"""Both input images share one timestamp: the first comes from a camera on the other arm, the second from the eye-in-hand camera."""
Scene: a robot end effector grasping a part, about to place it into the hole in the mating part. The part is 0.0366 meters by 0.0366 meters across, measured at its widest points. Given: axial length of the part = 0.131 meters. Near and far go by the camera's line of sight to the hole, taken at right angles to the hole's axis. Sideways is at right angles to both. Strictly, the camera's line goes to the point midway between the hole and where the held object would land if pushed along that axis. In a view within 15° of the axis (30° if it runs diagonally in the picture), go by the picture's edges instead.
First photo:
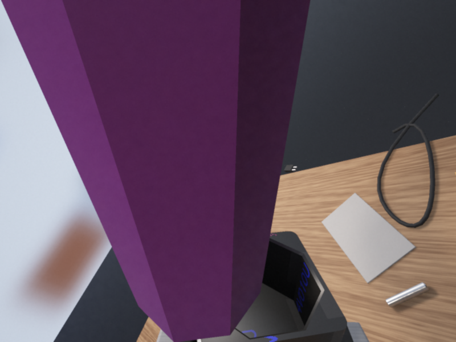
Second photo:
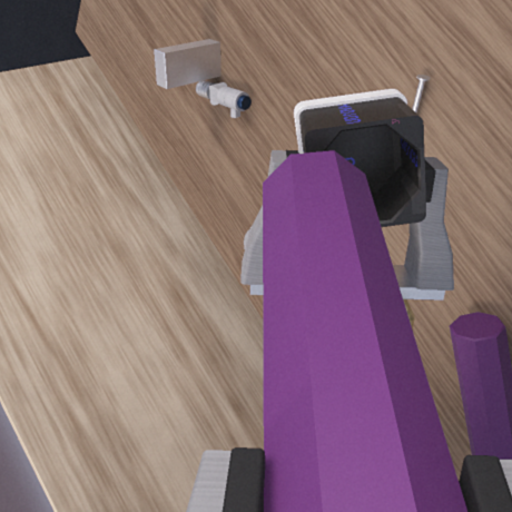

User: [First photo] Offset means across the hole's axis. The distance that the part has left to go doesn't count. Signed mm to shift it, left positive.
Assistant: -20 mm
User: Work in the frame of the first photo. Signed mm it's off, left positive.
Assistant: 20 mm
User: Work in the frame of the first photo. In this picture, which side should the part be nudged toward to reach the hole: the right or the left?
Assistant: It should be nudged toward the right.
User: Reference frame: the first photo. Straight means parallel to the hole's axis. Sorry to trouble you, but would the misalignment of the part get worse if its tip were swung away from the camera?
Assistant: Yes
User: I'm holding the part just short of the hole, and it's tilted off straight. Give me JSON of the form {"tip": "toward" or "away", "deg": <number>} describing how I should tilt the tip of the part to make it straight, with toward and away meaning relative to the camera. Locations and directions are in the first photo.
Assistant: {"tip": "toward", "deg": 11.1}
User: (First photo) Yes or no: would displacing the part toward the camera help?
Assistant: No
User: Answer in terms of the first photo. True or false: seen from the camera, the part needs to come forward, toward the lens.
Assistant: False
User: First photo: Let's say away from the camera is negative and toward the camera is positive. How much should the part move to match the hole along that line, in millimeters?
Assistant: -5 mm
